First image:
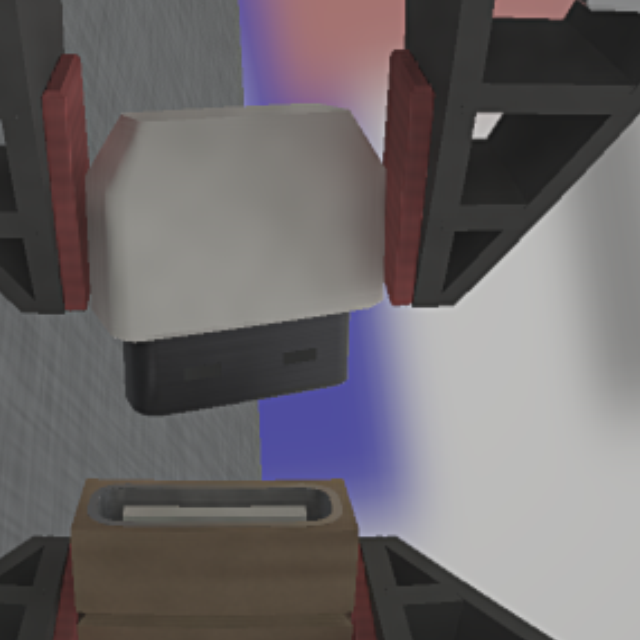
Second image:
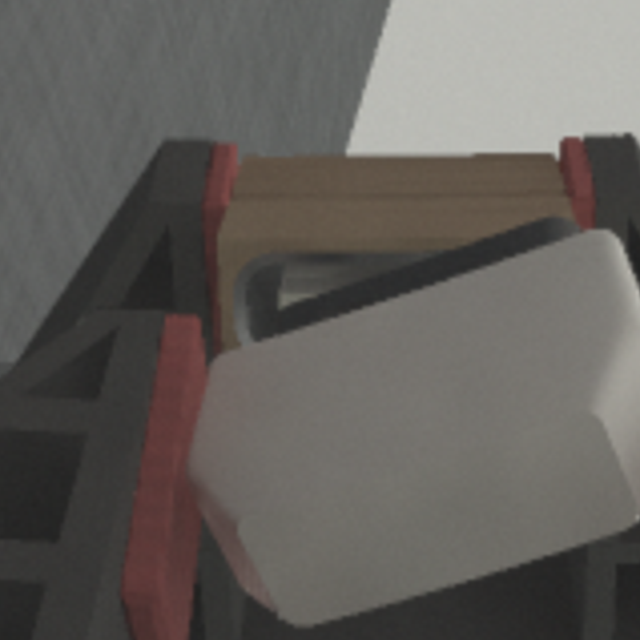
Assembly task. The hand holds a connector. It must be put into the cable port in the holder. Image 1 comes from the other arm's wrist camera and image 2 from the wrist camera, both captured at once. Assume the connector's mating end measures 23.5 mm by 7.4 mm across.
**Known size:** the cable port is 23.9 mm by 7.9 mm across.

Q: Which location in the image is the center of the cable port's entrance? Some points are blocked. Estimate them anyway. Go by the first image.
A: (214,505)

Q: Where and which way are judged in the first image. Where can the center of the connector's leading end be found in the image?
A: (239,388)

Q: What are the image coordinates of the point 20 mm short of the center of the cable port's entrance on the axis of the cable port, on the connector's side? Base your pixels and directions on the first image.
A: (214,317)

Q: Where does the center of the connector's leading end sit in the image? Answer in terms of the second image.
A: (434,304)

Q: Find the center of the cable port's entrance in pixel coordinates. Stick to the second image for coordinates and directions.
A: (399,309)

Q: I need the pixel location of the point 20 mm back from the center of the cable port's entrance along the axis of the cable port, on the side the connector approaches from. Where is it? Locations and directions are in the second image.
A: (400,420)

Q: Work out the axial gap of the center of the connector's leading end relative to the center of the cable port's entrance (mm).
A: 11.0 mm

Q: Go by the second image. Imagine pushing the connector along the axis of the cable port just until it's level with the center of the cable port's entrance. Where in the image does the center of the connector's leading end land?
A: (431,251)

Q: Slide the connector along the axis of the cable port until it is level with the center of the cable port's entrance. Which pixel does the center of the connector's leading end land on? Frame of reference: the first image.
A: (238,484)

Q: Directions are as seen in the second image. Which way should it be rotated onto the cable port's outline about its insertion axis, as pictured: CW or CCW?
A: CW

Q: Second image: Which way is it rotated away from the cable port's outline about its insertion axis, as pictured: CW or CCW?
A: CCW

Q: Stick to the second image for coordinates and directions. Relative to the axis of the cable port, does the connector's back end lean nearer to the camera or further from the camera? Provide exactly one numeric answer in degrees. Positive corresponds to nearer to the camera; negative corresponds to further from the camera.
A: -4.0

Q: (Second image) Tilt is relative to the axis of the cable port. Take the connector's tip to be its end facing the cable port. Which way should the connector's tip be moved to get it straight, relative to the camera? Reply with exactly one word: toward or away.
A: away

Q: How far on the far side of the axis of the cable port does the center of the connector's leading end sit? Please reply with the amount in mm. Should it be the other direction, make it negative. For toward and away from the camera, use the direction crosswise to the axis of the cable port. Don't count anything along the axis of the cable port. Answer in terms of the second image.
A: -4.8

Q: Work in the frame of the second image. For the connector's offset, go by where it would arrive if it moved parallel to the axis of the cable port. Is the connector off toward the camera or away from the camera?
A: toward the camera

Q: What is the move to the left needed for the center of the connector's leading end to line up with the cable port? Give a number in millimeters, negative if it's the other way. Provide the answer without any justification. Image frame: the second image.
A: 2.6

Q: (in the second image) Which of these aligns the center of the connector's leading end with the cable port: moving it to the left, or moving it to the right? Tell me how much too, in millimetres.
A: Left, 2.6 mm

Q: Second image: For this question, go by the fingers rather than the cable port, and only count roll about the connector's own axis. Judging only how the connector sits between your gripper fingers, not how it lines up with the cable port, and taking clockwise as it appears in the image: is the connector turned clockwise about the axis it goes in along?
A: No

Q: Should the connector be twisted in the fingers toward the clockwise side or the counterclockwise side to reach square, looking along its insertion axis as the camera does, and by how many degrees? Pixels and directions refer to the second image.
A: the clockwise side, 20.2 degrees
